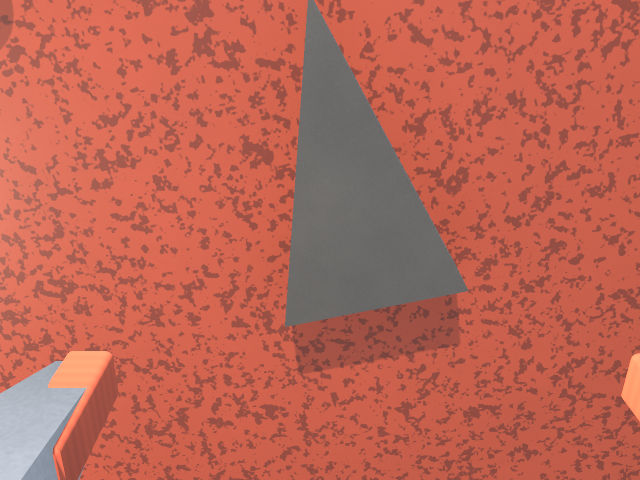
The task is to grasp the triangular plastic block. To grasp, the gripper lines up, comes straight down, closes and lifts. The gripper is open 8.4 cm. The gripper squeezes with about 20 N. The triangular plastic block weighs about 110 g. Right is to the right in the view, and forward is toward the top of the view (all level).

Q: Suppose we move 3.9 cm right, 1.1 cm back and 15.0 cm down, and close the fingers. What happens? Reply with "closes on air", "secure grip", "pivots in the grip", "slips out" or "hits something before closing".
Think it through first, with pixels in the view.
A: Open fingertips: (330, 169) and (537, 171)
Their height above the table: 0.7 cm
Way in: a finger hits the triangular plastic block at (330, 175).
Answer: hits something before closing
